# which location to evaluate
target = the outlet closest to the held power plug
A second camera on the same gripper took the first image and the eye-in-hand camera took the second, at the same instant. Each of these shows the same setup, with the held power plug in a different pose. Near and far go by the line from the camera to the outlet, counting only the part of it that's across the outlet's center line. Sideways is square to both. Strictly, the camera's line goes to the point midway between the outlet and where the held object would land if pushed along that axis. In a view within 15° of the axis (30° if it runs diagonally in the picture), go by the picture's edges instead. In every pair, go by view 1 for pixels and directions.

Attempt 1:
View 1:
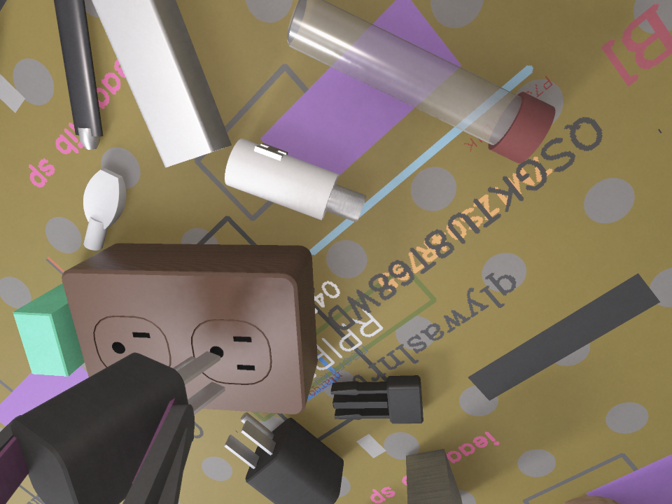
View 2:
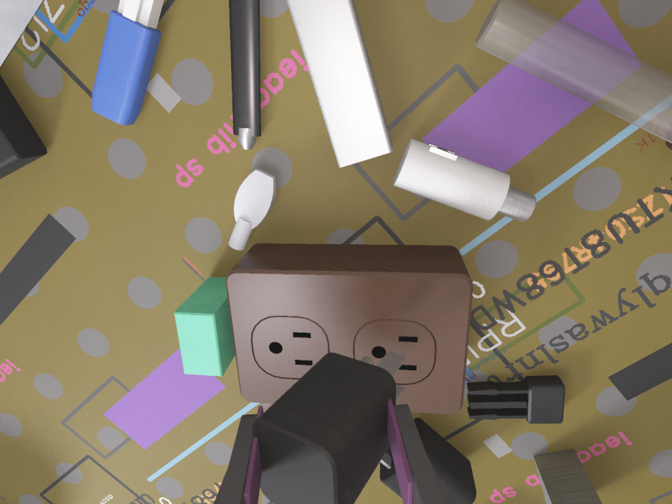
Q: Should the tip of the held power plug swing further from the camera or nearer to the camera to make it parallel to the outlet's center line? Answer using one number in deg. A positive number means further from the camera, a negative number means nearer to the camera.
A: 14.4
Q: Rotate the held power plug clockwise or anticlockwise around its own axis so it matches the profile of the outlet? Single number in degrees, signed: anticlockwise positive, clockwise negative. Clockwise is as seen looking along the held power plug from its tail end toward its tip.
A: 0.0
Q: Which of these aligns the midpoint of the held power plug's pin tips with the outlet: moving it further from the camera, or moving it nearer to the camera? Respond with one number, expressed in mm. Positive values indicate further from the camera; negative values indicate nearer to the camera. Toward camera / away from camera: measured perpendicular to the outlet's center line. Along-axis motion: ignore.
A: 0.5
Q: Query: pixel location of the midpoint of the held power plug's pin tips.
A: (206, 366)
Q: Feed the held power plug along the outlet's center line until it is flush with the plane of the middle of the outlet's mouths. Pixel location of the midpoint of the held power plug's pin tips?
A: (220, 345)

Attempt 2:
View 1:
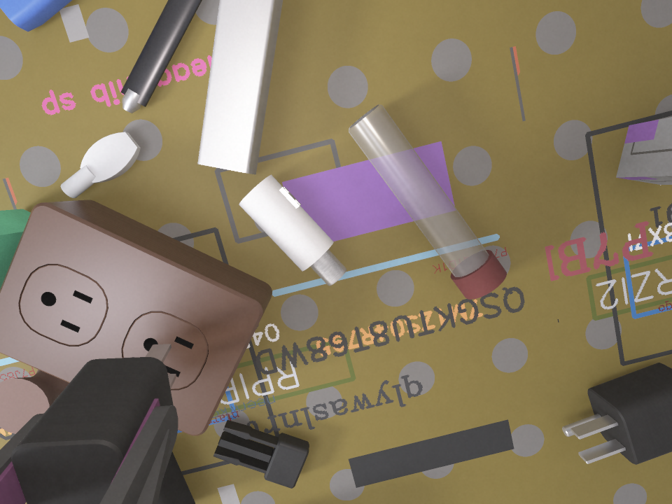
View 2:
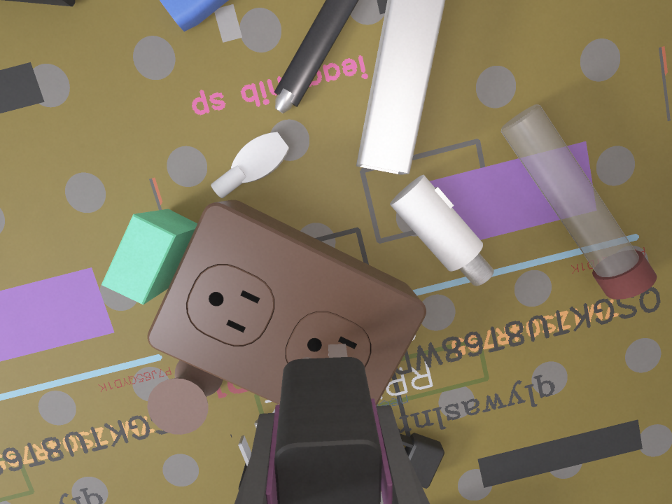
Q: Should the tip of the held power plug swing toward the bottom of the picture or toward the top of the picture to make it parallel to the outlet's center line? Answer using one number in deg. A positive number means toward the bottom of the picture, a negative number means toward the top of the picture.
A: 11.3
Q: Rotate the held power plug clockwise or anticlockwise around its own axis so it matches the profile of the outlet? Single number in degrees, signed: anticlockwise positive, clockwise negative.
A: -27.8
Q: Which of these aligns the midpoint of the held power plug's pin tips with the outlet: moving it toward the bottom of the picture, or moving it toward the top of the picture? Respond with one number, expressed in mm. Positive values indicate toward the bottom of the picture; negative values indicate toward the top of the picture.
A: -0.3
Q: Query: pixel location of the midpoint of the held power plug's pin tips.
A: (150, 361)
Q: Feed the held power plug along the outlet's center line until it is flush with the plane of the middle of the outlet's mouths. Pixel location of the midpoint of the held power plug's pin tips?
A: (159, 352)

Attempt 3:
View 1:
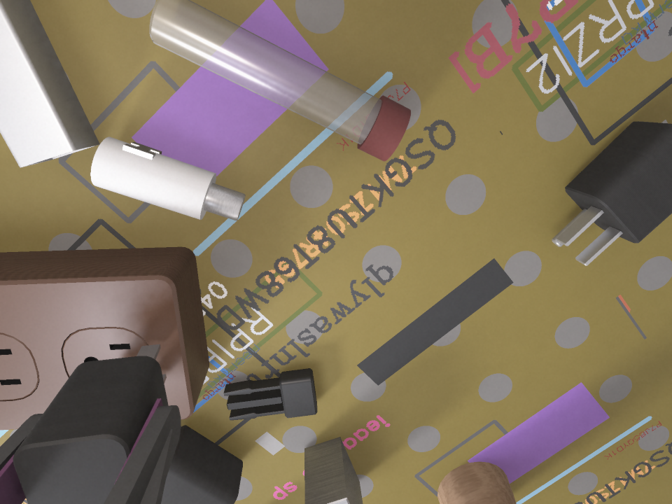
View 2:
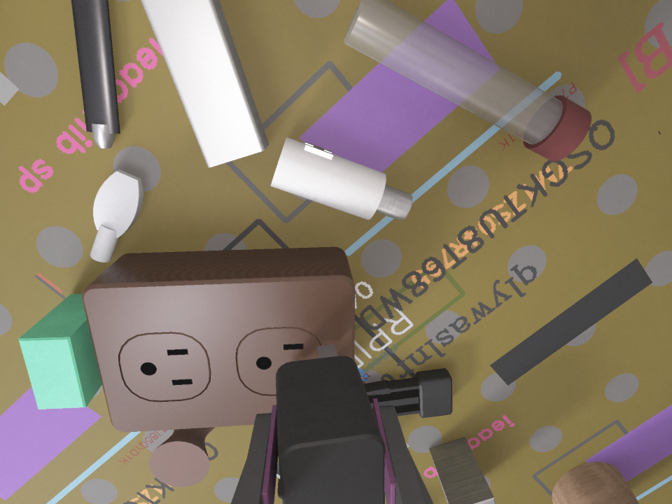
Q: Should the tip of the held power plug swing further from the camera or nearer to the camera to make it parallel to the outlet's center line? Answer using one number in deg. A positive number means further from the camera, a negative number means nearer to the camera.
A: -3.4
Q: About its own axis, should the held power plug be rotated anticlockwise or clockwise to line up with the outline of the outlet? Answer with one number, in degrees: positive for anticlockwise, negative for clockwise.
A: -1.4
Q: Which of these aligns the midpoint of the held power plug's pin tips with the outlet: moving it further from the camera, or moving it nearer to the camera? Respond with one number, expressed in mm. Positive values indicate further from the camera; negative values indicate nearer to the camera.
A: 7.1
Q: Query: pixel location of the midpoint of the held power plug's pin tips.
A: (139, 363)
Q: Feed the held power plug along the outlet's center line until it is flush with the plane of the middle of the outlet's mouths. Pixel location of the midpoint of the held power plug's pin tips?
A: (141, 360)

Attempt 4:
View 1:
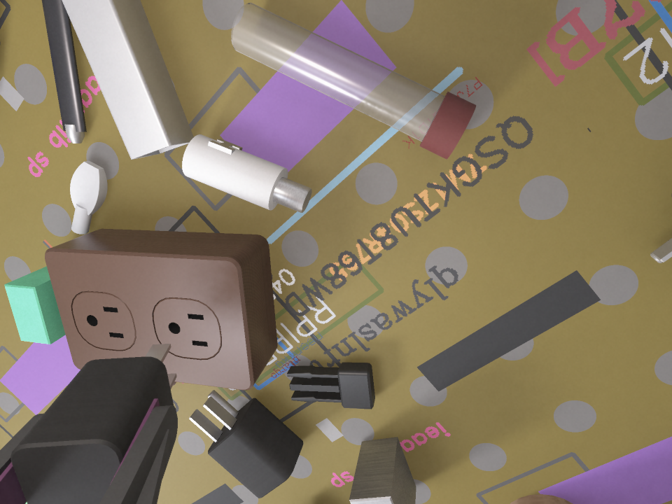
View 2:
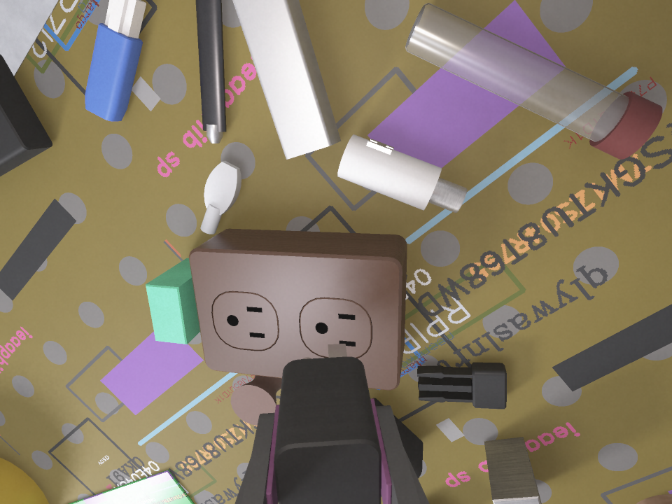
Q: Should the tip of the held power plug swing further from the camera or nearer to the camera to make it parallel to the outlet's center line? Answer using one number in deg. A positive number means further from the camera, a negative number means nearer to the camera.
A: -11.3
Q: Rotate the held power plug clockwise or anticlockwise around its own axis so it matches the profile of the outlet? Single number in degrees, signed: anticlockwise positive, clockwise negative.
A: 0.0
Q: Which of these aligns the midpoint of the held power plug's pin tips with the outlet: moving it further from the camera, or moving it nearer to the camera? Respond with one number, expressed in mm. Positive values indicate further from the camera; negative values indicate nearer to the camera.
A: 2.3
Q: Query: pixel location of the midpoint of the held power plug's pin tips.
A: (151, 361)
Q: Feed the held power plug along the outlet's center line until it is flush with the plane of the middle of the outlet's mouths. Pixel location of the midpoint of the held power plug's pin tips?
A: (189, 325)

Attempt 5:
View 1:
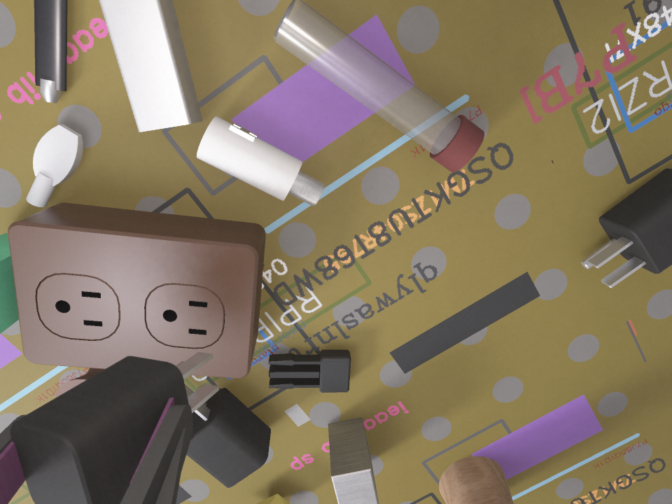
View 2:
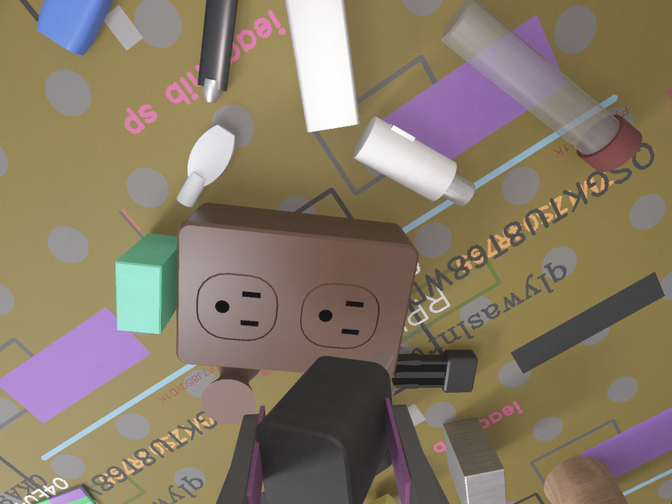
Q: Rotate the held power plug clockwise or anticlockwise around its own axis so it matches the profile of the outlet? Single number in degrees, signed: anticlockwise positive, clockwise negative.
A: -14.0
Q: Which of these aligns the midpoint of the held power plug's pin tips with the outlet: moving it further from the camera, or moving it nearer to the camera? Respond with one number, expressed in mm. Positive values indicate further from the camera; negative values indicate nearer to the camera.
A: -2.5
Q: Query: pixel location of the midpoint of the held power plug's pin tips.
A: (198, 368)
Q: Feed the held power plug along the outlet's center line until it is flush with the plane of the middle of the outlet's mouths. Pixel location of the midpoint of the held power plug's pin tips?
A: (212, 333)
